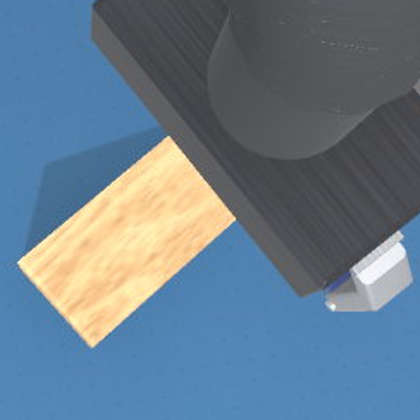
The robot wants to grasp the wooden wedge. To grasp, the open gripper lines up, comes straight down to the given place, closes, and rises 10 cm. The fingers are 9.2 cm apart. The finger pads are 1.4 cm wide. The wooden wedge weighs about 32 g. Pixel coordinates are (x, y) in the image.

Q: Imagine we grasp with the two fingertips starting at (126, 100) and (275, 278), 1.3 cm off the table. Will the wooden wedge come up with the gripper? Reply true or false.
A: false
